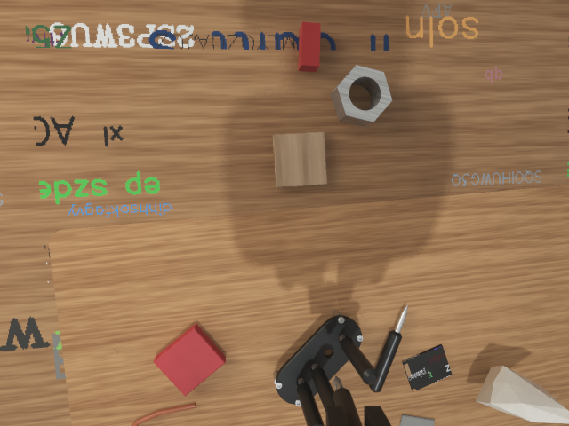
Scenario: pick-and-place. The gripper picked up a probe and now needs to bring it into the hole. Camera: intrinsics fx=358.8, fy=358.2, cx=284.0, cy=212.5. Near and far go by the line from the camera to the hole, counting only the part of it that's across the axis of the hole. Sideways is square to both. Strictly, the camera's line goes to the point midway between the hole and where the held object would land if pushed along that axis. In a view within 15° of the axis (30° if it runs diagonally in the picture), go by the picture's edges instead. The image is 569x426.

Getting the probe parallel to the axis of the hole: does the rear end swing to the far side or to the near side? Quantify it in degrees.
far side, 7 degrees
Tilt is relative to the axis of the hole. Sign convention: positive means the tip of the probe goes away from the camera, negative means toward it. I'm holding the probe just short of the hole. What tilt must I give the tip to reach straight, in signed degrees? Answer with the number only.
-7
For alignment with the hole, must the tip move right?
yes
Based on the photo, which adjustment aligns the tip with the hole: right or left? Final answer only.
right
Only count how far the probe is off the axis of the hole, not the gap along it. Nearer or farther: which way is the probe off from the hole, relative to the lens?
Nearer
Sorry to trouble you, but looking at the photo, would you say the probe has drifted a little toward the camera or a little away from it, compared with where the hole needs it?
toward
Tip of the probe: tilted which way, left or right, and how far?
5° to the right
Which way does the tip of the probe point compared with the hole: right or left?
Right
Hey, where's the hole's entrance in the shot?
(329, 353)
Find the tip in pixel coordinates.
(335, 376)
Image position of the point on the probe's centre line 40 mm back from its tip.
(348, 417)
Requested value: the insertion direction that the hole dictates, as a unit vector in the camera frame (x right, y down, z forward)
[-0.13, -0.06, 0.99]
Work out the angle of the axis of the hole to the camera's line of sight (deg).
29 degrees
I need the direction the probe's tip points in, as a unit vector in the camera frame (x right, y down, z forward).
[0.00, 0.00, 1.00]
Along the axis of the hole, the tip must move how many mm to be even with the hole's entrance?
37.3 mm
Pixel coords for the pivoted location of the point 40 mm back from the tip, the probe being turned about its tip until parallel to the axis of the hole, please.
(360, 422)
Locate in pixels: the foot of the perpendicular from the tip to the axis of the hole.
(346, 383)
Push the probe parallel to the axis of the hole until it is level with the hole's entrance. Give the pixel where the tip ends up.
(320, 347)
